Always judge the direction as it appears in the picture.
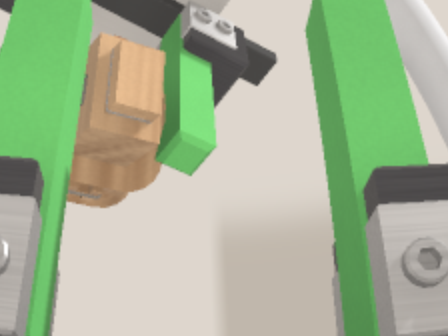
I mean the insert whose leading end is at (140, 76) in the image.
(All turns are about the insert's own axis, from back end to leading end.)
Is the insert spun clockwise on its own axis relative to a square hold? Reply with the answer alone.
No
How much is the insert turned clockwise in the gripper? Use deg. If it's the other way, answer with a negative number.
-12
